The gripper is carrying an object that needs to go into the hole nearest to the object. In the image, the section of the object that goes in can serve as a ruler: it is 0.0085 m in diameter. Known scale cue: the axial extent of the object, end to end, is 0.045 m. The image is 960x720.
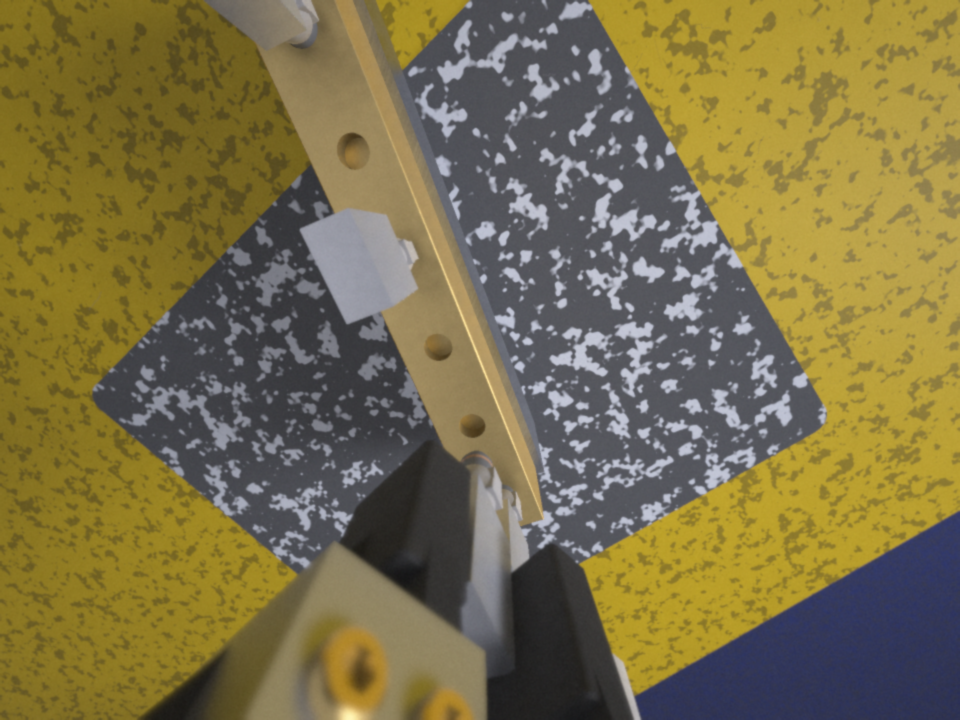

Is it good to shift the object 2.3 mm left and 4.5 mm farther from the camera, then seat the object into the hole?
Yes. It's already straight, so go ahead.
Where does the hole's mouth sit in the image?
x=472, y=426
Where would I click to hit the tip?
x=476, y=460
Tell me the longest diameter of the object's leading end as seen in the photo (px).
23
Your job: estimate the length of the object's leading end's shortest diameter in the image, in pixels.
20
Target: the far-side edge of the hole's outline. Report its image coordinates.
x=471, y=437
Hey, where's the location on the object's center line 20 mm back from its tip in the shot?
x=472, y=514
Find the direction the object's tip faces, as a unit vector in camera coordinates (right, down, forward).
[0.03, -0.31, 0.95]
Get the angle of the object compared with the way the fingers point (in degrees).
3
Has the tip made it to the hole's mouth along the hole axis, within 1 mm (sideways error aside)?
No
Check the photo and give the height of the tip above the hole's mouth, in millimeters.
26.4
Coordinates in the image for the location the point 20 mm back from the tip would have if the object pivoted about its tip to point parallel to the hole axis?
x=472, y=514
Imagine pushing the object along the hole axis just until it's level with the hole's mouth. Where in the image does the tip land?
x=480, y=414
